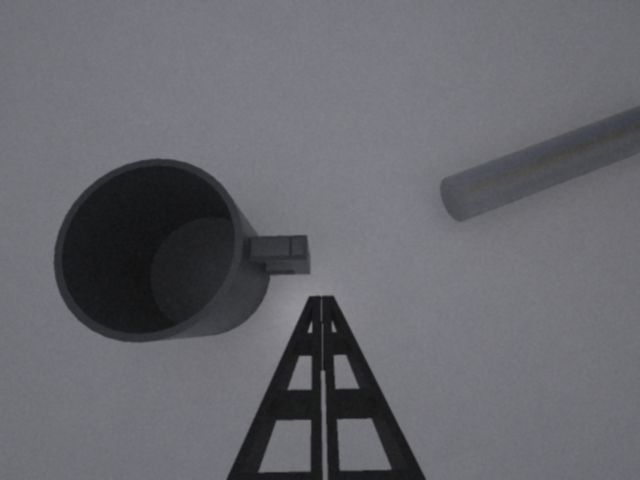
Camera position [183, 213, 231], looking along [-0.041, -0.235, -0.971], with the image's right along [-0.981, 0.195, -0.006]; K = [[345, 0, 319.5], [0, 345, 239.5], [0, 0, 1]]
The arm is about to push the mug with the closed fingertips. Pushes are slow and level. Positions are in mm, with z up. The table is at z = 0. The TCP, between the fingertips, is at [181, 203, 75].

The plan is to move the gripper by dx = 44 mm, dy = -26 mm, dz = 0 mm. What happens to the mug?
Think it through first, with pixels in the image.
The push goes from [321, 301] to [217, 264].
In the image, it goes mostly left.
The center of mass is at [200, 263]. Projected to the push's height, it's at [171, 248].
The push's line passes through the center of mass.
Pushing left, through the center of mass, slides it with almost no turn.
Answer: It slides along with almost no turn.
